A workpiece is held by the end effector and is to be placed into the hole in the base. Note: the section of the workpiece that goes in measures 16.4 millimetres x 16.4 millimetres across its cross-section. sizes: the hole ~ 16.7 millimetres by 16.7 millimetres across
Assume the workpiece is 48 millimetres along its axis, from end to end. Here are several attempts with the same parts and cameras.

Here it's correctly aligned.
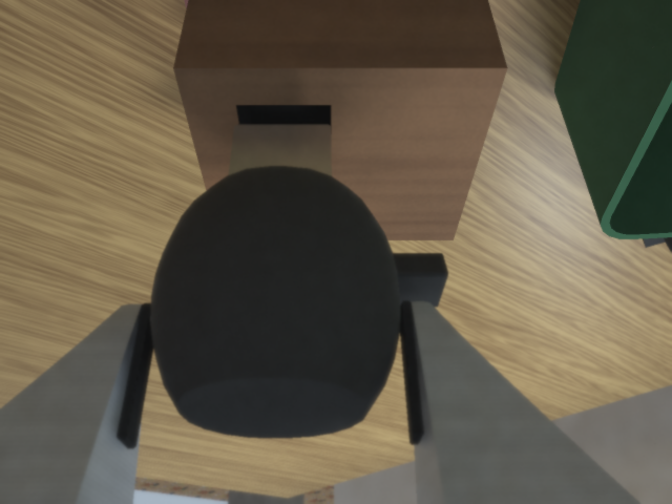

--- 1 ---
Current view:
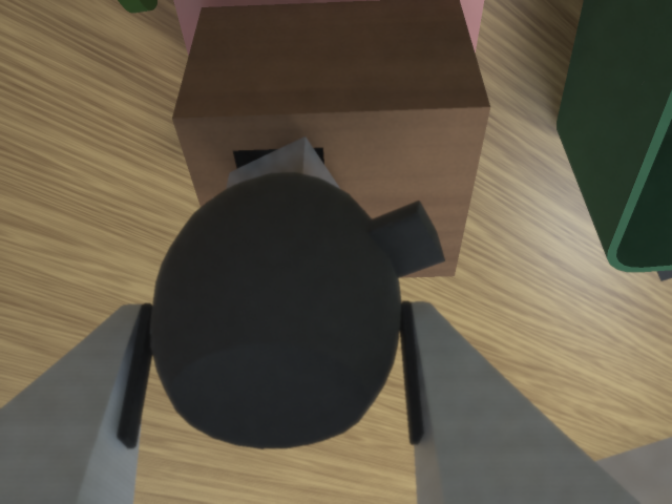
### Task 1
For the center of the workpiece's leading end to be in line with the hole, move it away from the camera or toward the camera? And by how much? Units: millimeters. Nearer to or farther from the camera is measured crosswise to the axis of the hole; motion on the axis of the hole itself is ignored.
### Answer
away, 1 mm

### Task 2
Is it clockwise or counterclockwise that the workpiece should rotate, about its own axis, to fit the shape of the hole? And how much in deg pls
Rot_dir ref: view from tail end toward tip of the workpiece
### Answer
clockwise, 26 deg

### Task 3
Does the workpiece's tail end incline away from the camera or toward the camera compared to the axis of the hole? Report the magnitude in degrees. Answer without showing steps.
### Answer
toward, 8 deg

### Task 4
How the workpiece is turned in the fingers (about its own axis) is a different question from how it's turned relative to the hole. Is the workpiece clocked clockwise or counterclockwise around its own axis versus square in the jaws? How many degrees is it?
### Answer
counterclockwise, 29 deg
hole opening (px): (282, 181)
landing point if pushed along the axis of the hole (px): (290, 178)
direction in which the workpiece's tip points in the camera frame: [0.00, -0.69, 0.72]

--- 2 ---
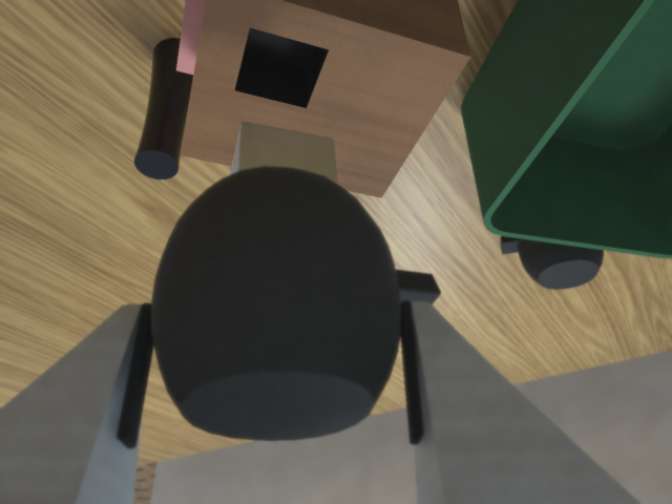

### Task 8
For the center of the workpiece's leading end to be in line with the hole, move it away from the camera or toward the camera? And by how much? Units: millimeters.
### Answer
away, 2 mm

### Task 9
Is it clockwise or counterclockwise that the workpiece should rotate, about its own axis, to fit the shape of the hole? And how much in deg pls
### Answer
clockwise, 2 deg

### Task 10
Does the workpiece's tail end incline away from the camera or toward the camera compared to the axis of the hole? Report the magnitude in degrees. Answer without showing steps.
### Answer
toward, 2 deg

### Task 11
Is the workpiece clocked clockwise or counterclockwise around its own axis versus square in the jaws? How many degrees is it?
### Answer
clockwise, 16 deg
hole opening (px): (280, 70)
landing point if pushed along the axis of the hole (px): (283, 62)
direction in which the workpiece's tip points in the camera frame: [-0.06, -0.80, 0.59]

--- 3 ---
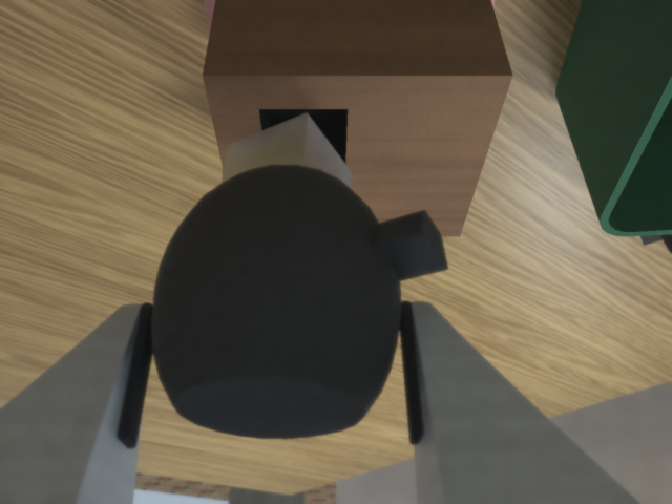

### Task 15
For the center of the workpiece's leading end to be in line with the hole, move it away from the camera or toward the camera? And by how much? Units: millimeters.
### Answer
away, 5 mm

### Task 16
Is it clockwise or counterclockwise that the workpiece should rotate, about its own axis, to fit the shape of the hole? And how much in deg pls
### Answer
clockwise, 29 deg

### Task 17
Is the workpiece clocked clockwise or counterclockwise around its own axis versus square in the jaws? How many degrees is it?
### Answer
counterclockwise, 29 deg
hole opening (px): (304, 141)
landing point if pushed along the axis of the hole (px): (293, 121)
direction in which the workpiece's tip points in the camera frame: [0.02, -0.83, 0.56]

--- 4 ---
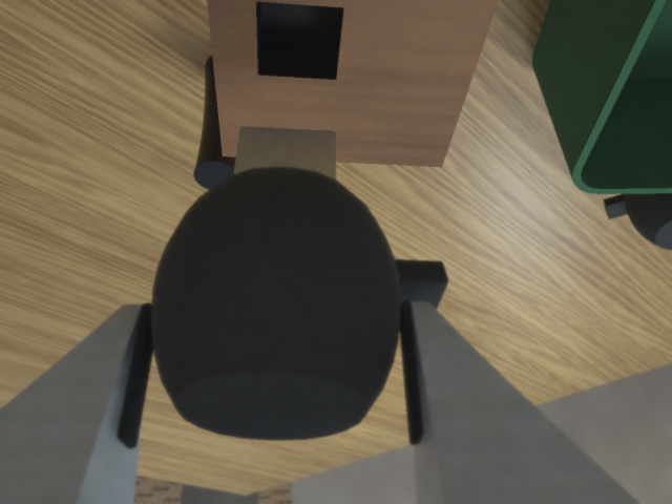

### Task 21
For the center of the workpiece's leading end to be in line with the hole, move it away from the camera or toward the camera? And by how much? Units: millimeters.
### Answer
toward, 7 mm

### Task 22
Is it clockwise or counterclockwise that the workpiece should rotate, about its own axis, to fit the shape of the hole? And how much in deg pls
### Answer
clockwise, 1 deg

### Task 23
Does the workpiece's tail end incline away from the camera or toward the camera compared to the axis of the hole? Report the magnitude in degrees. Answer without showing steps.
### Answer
0 deg

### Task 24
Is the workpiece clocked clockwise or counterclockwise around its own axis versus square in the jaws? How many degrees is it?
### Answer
clockwise, 4 deg
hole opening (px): (298, 43)
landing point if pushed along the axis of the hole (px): (291, 72)
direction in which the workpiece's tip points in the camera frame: [-0.01, -0.81, 0.59]

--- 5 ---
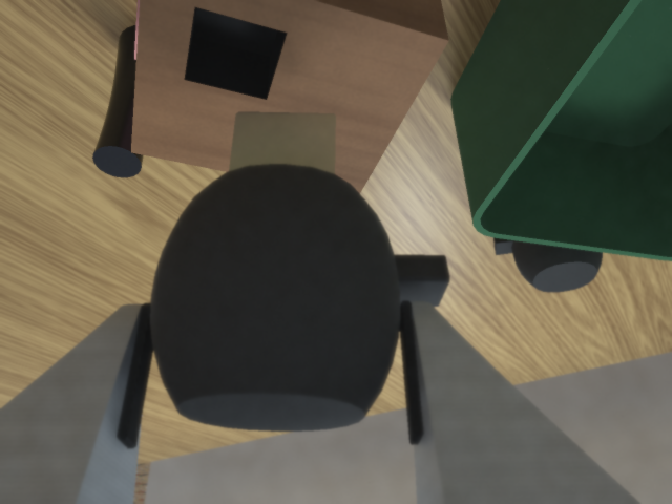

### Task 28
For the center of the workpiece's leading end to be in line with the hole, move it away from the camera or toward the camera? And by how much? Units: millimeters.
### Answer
toward, 2 mm

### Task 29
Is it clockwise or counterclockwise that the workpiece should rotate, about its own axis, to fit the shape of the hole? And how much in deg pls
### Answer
clockwise, 18 deg

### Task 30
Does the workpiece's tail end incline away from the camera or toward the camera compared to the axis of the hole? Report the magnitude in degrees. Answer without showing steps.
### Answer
away, 6 deg

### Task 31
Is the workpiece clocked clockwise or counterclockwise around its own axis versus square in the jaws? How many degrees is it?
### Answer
0 deg
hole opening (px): (233, 57)
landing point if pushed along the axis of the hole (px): (292, 71)
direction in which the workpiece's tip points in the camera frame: [0.01, -0.89, 0.46]

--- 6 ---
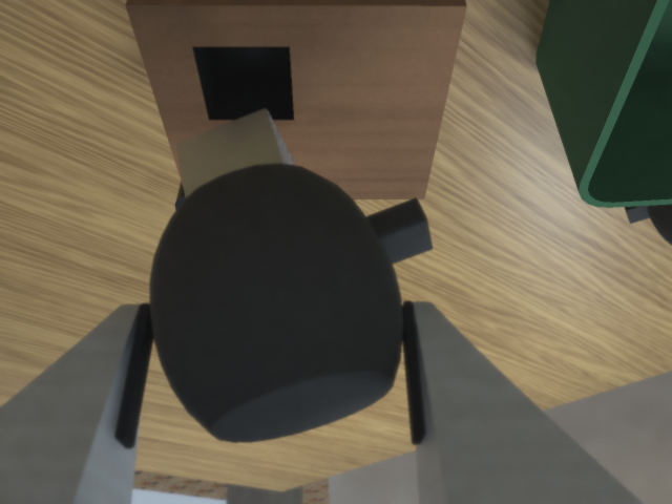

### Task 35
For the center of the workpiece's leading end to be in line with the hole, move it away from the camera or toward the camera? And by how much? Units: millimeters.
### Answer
toward, 5 mm

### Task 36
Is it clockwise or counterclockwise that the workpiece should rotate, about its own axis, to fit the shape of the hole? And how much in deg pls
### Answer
clockwise, 15 deg

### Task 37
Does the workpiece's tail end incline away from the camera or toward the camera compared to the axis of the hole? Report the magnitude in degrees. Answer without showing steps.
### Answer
away, 1 deg

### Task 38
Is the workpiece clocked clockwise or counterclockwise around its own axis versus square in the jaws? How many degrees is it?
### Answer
counterclockwise, 15 deg
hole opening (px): (246, 85)
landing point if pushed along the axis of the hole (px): (244, 105)
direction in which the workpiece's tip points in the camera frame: [-0.27, -0.83, 0.48]
